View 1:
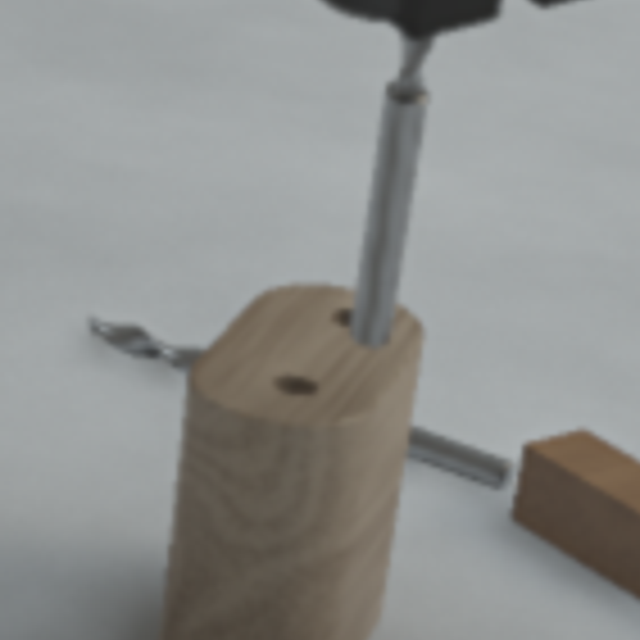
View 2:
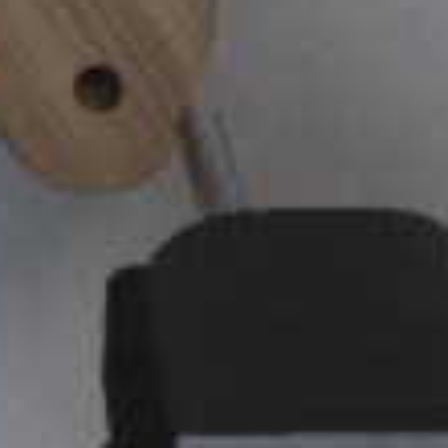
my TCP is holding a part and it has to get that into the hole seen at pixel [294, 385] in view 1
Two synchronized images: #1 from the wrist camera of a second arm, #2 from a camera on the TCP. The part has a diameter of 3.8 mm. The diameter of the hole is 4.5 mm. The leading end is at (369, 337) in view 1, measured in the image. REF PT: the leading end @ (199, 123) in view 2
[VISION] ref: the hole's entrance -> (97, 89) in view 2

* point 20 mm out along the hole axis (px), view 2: (64, 160)
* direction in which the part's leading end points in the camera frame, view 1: [-0.19, 0.69, 0.70]
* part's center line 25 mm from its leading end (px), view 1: (405, 105)
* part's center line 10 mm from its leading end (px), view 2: (214, 181)

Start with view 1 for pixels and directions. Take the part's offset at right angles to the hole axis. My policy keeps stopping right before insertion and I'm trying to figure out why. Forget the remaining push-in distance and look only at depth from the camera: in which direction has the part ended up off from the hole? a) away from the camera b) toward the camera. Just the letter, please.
b

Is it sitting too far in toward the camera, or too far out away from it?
Too far in toward the camera
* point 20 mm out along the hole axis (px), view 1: (320, 185)

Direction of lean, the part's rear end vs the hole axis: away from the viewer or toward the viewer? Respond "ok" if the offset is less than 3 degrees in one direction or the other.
toward
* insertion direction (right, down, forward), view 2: [0.19, -0.41, 0.89]
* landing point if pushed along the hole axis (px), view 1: (357, 426)
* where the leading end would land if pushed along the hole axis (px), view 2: (207, 93)

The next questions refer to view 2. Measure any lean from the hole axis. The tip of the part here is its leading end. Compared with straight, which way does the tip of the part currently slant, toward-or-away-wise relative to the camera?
Toward the camera

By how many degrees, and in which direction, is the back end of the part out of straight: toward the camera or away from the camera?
5.7°, away from the camera

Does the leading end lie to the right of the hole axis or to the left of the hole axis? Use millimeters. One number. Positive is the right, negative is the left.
9.0
